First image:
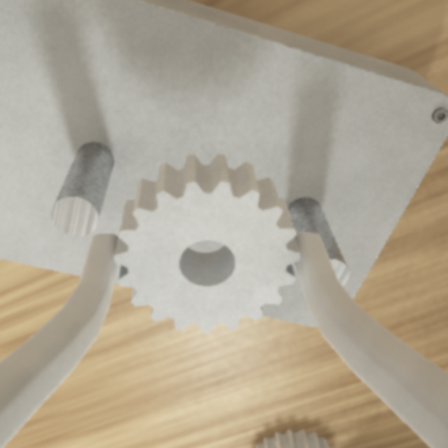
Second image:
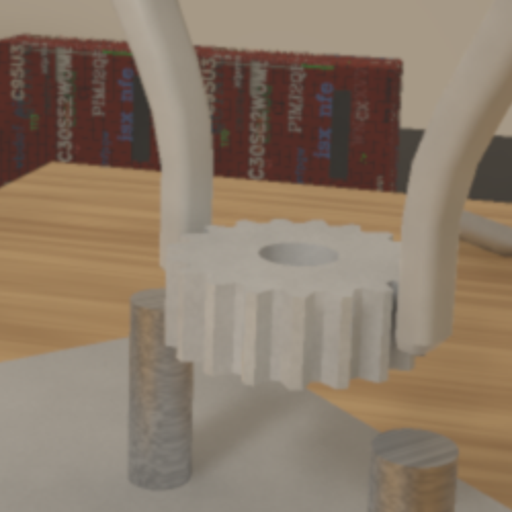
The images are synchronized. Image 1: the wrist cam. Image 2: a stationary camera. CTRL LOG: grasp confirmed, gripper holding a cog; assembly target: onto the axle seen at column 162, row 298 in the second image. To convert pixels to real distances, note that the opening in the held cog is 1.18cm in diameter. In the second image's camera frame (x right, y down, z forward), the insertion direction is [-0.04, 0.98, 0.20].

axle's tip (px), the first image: (74, 217)
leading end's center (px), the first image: (205, 231)
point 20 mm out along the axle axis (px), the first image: (56, 269)
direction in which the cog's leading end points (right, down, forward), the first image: [-0.01, -0.53, 0.85]
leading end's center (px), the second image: (295, 337)
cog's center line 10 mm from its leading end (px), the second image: (298, 272)
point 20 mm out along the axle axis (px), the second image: (165, 180)
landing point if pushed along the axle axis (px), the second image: (294, 350)
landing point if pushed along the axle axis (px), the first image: (205, 226)
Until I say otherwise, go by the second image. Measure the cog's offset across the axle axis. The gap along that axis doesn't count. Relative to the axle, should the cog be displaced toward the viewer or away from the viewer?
Away from the viewer
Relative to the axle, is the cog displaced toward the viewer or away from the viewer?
Toward the viewer
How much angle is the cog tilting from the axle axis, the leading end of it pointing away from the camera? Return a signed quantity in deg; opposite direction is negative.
0
